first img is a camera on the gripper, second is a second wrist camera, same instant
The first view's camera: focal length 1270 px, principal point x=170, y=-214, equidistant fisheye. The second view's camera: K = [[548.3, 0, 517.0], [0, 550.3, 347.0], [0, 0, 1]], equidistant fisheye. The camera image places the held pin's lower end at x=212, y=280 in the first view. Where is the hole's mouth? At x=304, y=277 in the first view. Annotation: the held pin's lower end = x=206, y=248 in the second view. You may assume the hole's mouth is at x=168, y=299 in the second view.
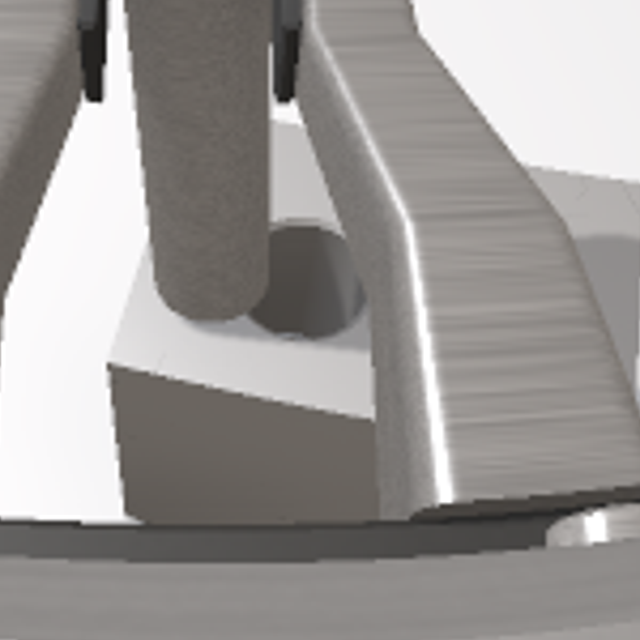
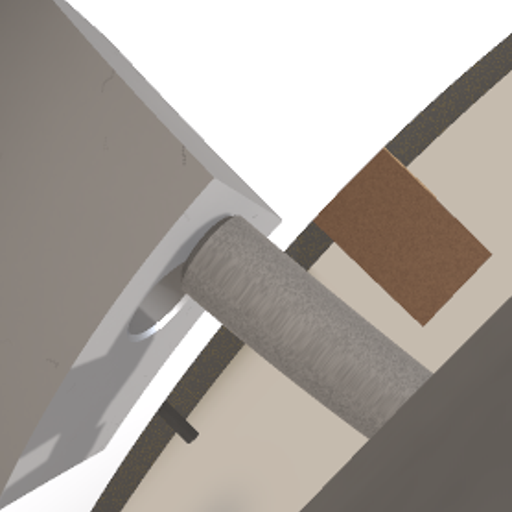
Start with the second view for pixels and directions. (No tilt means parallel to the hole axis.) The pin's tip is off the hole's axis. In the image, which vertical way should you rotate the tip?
Up

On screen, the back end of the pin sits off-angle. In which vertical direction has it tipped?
Up

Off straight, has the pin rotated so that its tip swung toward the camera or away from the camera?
Toward the camera

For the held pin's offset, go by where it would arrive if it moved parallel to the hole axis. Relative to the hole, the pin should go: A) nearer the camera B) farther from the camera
B

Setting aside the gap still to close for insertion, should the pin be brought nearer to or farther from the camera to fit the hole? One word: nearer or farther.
farther

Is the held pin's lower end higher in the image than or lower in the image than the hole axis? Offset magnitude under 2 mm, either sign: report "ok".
higher

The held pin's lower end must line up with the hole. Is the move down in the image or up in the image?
down
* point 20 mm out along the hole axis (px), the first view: x=321, y=177
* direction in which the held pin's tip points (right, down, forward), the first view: [0.05, 0.83, 0.56]
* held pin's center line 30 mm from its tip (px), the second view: x=385, y=394
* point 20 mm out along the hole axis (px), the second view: x=270, y=402
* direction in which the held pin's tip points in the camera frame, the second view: [-0.73, -0.61, -0.29]
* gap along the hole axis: 0.7 mm
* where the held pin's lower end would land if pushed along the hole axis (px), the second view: x=202, y=244
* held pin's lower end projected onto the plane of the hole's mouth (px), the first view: x=212, y=283

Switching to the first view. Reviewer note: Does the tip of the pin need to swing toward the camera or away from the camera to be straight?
The tip needs to swing 5° away from the camera.

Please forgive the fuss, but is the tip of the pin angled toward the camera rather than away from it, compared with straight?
Yes

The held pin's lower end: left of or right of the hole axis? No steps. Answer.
left

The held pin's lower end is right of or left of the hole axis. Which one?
left

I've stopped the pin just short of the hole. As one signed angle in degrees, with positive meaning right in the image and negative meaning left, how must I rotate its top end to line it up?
3°

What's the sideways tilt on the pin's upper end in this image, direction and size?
Left, 3°
